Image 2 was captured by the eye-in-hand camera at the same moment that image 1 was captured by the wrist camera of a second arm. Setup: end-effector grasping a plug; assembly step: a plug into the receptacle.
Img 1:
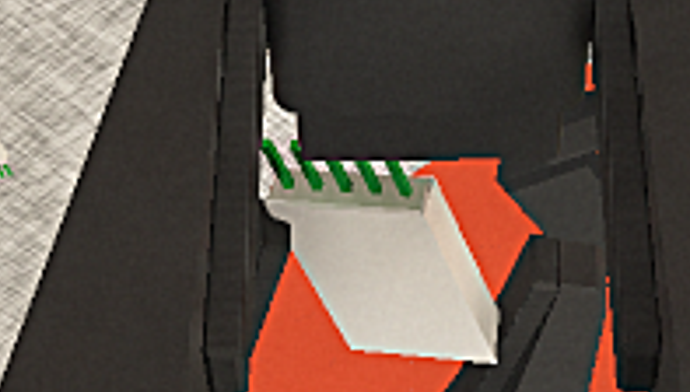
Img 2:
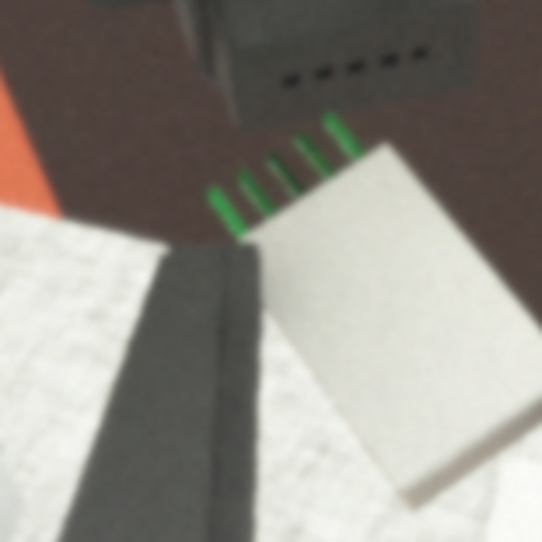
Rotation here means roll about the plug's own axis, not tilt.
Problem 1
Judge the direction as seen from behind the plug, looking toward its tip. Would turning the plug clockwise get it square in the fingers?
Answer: yes
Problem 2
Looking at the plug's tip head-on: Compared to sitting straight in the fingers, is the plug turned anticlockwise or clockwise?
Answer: clockwise
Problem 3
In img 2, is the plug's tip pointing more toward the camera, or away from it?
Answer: away
